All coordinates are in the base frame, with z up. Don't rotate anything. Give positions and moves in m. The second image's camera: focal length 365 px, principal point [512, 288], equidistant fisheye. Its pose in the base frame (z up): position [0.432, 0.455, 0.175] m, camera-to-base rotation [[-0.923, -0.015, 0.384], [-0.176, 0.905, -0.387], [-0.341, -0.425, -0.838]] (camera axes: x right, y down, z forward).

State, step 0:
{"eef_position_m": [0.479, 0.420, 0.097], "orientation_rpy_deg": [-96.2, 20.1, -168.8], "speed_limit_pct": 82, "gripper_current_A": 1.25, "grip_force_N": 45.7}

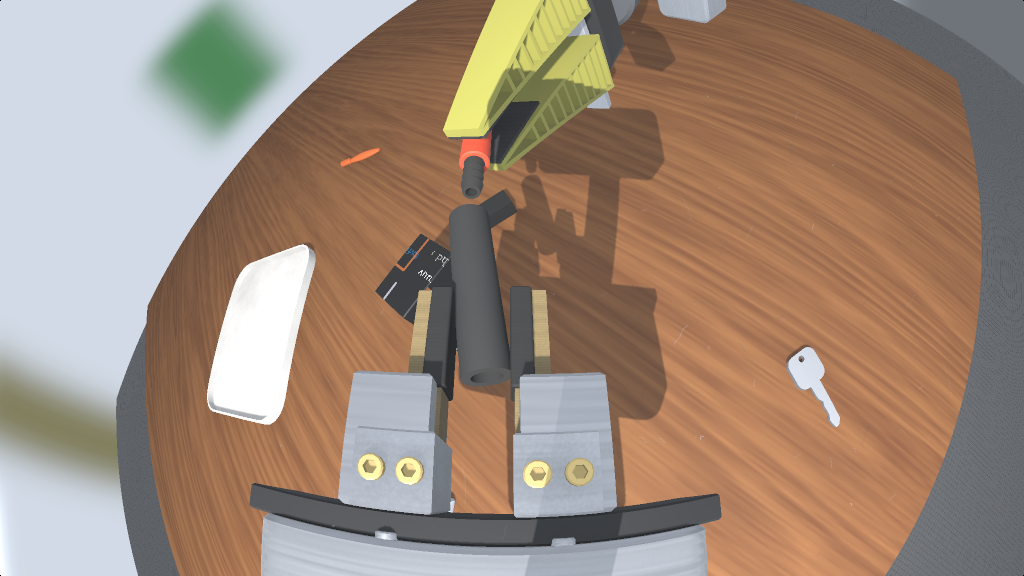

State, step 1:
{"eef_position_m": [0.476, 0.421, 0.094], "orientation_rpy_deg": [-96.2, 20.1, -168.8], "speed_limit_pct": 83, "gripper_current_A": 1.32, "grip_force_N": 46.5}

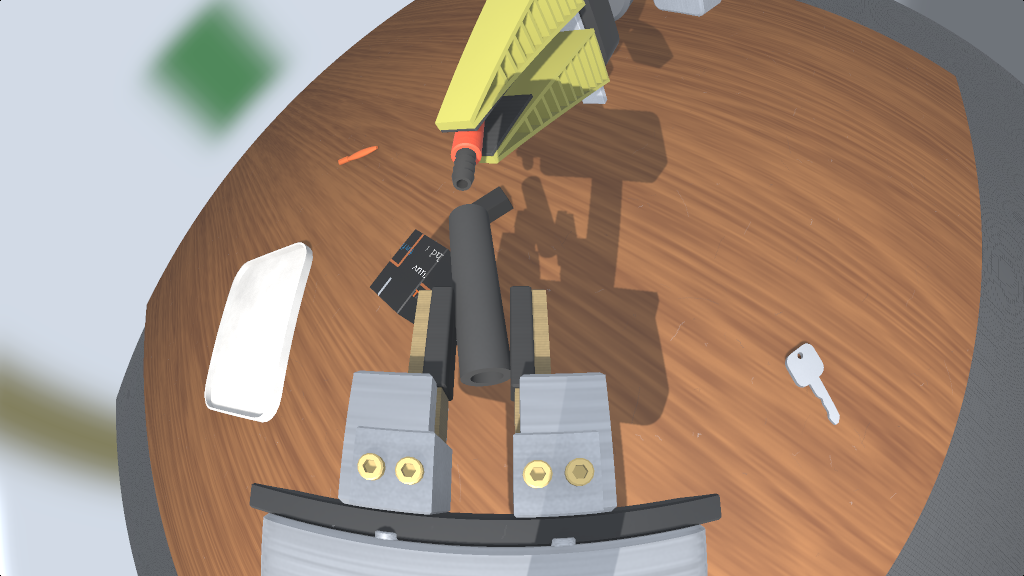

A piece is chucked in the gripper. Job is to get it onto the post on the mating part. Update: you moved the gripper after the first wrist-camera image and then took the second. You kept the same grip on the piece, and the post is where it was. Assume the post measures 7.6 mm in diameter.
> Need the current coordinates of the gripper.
[0.476, 0.421, 0.094]
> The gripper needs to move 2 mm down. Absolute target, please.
[0.476, 0.421, 0.092]
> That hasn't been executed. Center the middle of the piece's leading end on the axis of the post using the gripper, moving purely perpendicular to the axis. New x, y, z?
[0.476, 0.420, 0.101]
